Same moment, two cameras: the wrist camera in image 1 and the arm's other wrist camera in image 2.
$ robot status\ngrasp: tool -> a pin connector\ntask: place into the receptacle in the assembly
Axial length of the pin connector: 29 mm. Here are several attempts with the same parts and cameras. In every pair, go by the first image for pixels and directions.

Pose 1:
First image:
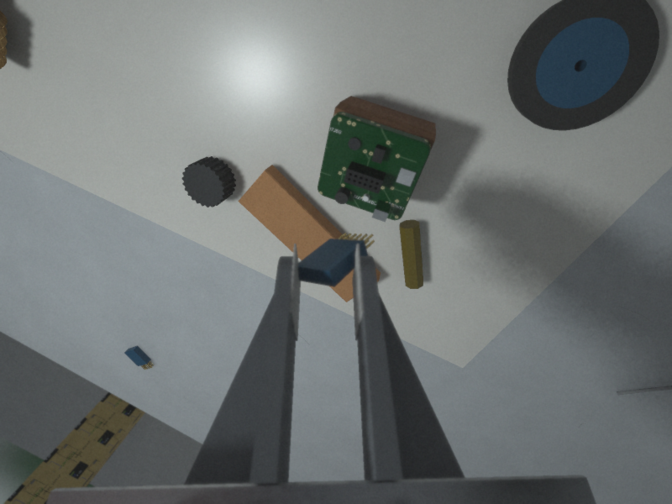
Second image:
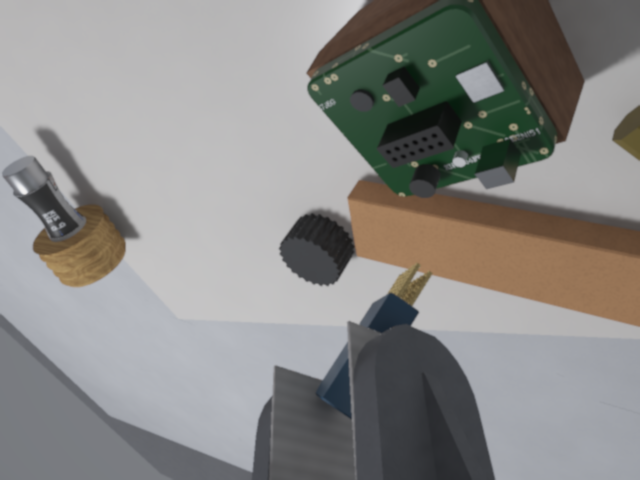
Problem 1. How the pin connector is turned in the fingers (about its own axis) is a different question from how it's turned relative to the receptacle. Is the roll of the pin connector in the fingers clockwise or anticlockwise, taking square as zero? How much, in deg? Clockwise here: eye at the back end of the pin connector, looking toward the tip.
Anticlockwise, 20°
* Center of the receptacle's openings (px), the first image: (363, 181)
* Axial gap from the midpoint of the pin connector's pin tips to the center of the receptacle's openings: 32.0 mm

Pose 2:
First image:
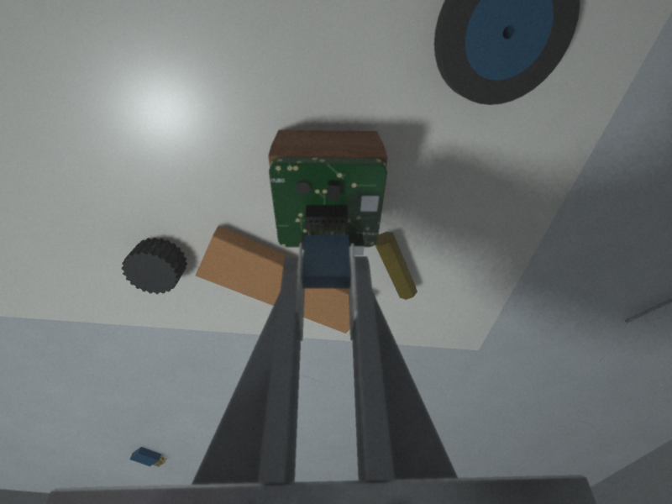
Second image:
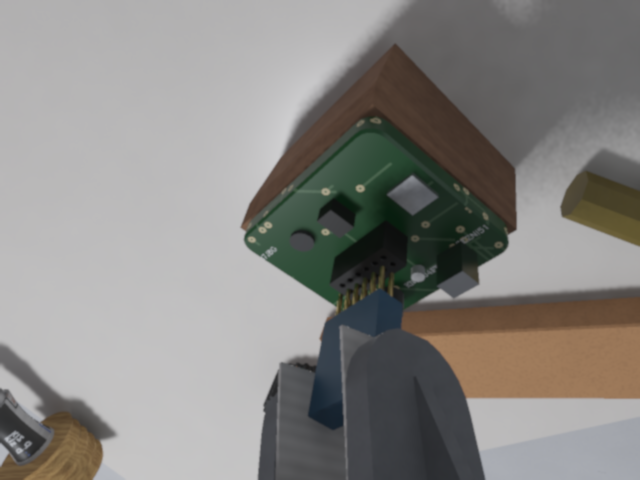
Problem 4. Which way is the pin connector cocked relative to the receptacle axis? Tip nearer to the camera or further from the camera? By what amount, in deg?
0°
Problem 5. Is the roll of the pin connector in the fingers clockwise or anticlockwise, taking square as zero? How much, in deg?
0°
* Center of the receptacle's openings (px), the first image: (326, 224)
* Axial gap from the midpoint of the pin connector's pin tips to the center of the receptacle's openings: 2.7 mm

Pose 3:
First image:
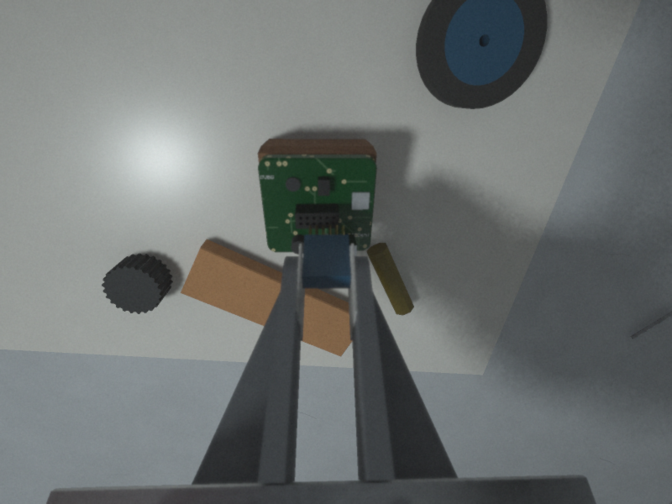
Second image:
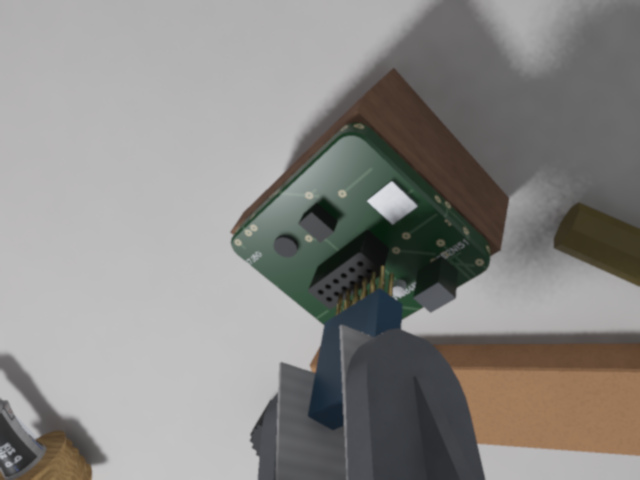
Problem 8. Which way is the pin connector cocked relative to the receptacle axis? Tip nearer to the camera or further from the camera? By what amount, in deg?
Nearer, 9°
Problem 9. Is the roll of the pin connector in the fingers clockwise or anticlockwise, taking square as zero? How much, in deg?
0°
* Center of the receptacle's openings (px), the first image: (317, 221)
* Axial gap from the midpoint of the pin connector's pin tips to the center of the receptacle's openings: 0.6 mm

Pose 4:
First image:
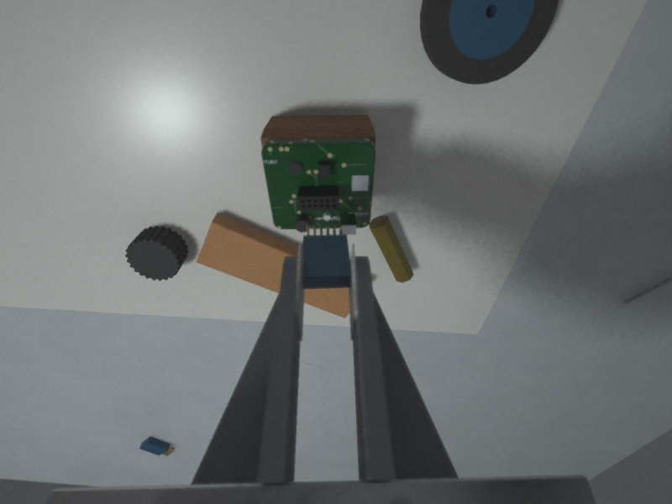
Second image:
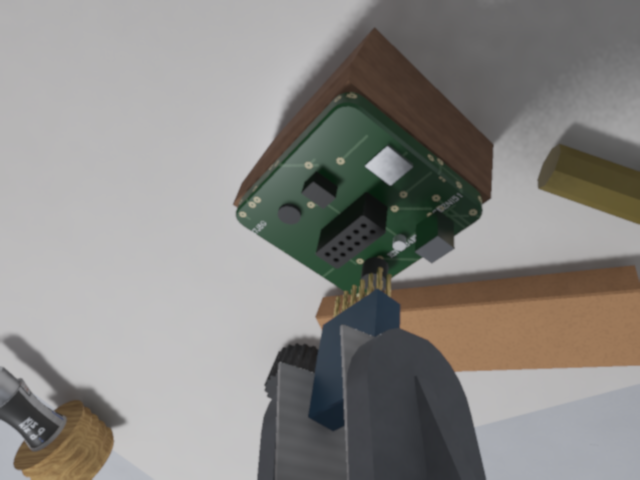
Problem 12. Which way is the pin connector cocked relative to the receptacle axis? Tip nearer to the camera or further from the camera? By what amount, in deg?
0°
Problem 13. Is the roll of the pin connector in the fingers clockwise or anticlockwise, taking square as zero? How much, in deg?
0°
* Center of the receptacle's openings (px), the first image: (318, 203)
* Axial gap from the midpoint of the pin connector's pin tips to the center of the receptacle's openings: 12.2 mm

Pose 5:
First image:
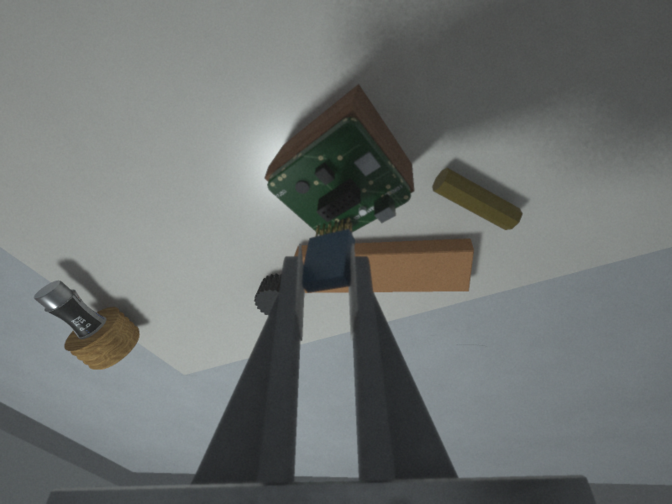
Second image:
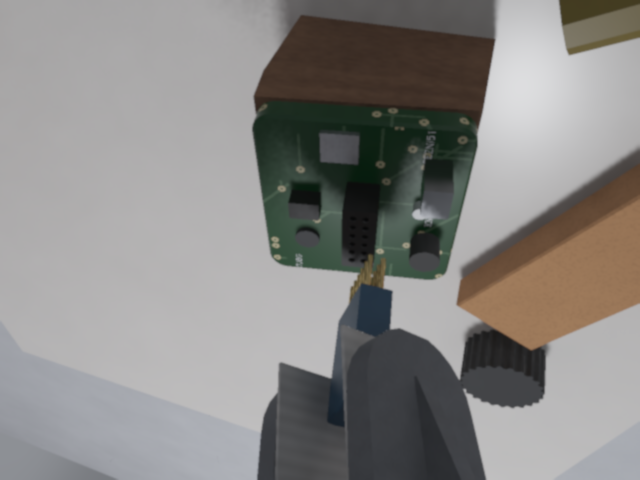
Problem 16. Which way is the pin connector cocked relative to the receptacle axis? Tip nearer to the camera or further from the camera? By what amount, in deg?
Nearer, 4°
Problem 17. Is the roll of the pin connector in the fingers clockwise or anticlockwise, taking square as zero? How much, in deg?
Anticlockwise, 26°
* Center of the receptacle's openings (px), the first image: (338, 207)
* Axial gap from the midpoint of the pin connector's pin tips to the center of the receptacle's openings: 5.5 mm

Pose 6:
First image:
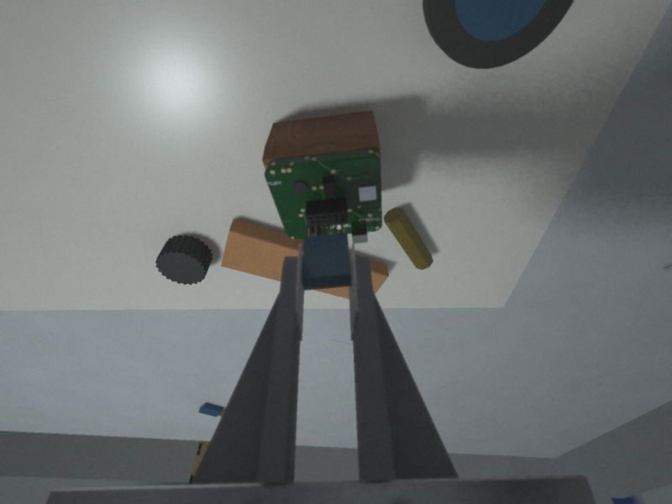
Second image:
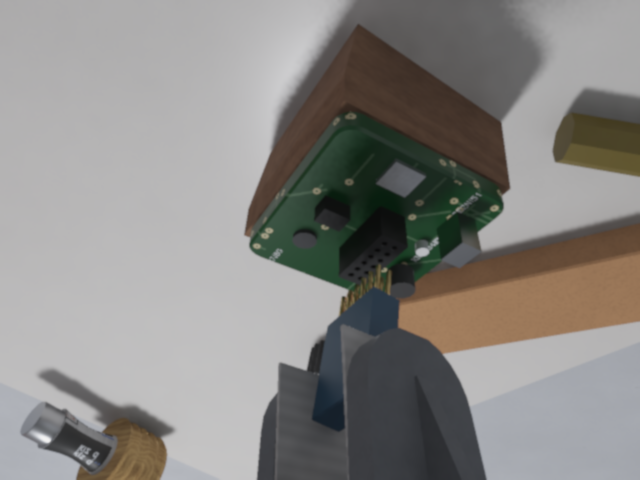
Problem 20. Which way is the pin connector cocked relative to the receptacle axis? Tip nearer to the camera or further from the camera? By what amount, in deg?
Further, 9°
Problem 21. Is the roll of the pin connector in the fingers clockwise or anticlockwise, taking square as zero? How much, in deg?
Anticlockwise, 8°
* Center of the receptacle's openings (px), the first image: (327, 219)
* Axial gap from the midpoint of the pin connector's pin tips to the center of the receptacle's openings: 7.0 mm
